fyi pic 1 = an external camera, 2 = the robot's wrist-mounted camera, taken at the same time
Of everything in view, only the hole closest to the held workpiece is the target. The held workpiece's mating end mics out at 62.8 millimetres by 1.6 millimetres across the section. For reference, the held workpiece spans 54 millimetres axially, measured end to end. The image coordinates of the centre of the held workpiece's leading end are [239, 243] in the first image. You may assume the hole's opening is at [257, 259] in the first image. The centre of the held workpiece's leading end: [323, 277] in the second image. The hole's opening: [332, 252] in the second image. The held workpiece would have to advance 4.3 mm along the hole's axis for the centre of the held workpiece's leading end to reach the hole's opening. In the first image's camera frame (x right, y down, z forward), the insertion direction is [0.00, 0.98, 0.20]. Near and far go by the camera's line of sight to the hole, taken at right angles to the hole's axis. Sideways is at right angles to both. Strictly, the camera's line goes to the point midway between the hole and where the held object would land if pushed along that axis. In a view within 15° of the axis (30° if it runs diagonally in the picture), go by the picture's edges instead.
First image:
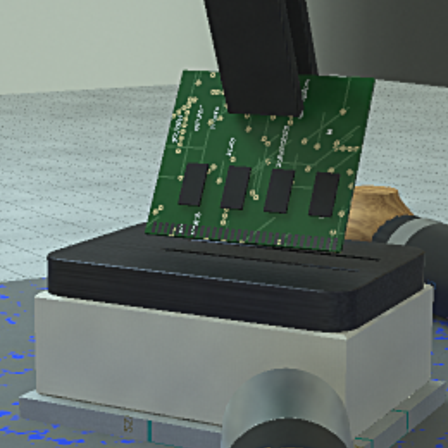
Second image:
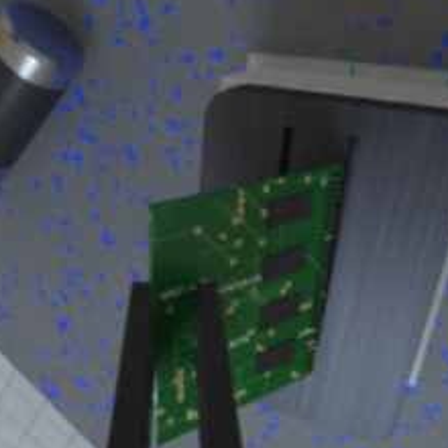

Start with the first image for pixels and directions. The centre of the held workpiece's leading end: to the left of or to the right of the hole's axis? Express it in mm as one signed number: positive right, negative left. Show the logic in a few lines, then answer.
Leading end at [239, 243], hole at [257, 259]
Gap along the axis ≈ 4.3 mm
Pushed straight in, it lands at [239, 257]
Its miss has a component of 17.4 px left
Scale that way ≈ 3.4 px/mm
Offset = 17.4 / 3.4 = 5.1 mm
So: -5.1
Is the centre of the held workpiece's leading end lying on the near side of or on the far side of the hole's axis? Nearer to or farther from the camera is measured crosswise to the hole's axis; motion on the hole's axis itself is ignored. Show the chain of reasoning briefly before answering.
The first image: leading end at [239, 243], hole at [257, 259]
The second image: leading end at [323, 277], hole at [332, 252]
Let g be the gap along the axis, d the offset away from the first image's camera, and s the offset to the right in the first image
s ≈ -5.1 mm
In the first image it looks 4.8 mm out along the axis: 0.98 g + 0.21 d = 4.8
In the second image it looks 1.6 mm across the axis (right is positive): -0.71 d - 0.7 s = 1.6
Solving: g = 4.3 mm, d = 2.8 mm
So: Far side
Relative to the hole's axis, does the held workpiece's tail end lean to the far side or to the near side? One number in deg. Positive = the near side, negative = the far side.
-27
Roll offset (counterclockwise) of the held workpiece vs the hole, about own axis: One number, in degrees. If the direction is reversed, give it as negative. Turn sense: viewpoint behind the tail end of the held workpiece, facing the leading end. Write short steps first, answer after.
Across its leading end, its midline runs from [148, 234] to [337, 252]
Matched to the hole, that would run from [150, 236] to [335, 250]
So it's rolled about 3° counterclockwise
So: 3
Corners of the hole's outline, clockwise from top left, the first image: [164, 249], [167, 248], [356, 270], [354, 271]
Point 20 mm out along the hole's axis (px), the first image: [257, 192]
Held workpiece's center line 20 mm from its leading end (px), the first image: [253, 179]
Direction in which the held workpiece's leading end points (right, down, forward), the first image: [-0.21, 0.94, -0.26]
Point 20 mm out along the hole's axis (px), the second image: [313, 283]
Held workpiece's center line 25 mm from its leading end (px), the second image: [253, 302]
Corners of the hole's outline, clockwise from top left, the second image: [349, 140], [358, 141], [317, 346], [310, 344]
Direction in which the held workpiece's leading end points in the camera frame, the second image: [0.83, -0.25, 0.50]
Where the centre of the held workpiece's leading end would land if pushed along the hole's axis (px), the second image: [327, 271]
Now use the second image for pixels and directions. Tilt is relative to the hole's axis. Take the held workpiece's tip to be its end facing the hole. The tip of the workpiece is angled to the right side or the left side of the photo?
It is angled to the right side.
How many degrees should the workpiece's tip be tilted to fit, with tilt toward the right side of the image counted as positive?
-27°
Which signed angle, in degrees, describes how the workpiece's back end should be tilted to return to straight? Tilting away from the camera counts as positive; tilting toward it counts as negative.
-11°
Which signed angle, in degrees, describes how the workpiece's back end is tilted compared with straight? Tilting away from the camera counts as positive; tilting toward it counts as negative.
+11°
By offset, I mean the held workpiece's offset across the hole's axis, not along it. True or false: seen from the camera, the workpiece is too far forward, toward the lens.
False
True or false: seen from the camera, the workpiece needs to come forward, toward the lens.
True
